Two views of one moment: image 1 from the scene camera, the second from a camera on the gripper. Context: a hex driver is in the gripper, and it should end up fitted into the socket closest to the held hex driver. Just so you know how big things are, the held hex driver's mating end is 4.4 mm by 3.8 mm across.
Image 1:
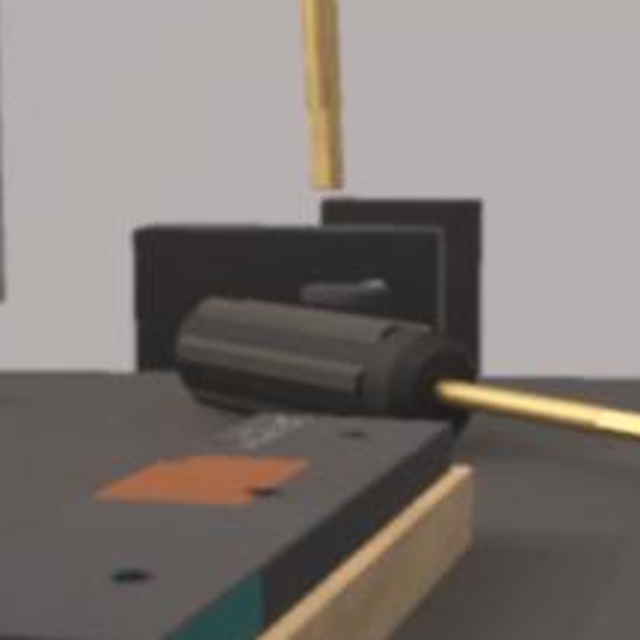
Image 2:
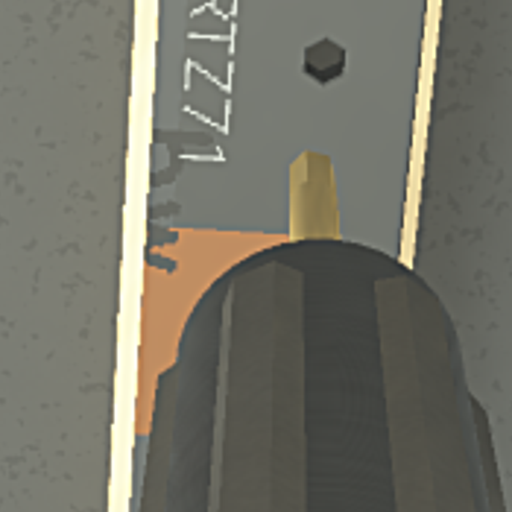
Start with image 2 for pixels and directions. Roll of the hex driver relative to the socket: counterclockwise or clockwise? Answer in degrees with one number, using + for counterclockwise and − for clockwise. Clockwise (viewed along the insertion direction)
20
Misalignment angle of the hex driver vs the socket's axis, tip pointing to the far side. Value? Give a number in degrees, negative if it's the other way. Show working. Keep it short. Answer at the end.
If it were straight, the hex driver would be seen about 17° from end-on
It's seen about 17° from end-on
Its tail end leans 17 - 17 = 0°
Answer: 0
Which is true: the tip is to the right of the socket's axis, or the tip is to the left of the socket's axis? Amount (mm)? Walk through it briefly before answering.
Tip at (312, 171), socket at (325, 61)
Gap along the axis ≈ 31.5 mm
Pushed straight in, it lands at (294, 82)
Its miss has a component of 34.7 px left
Scale that way ≈ 9.61 px/mm
Offset = 34.7 / 9.61 = 3.6 mm
Answer: Left, 3.6 mm
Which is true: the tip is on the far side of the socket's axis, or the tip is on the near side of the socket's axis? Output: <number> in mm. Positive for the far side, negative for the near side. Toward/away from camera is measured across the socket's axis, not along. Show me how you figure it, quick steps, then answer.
Image 2: tip at (312, 171), socket at (325, 61)
Image 1: tip at (328, 189), socket at (357, 434)
Let g be the gap along the axis, d the offset away from image 2's camera, and s the offset to the right in image 2
s ≈ -3.6 mm
In image 2 it looks 9.3 mm out along the axis: 0.26 g + 0.97 d + 0.03 s = 9.3
In image 1 it looks 30.7 mm out along the axis: 0.98 g - 0.18 d = 30.7
Solving: g = 31.6 mm, d = 1.2 mm
Answer: 1.2
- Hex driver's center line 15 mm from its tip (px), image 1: (322, 68)
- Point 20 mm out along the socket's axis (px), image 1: (357, 280)
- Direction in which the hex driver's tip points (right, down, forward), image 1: [0.04, 0.99, 0.14]
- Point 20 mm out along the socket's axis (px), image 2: (339, 114)
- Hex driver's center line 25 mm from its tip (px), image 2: (315, 259)
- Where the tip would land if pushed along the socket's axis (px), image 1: (329, 436)
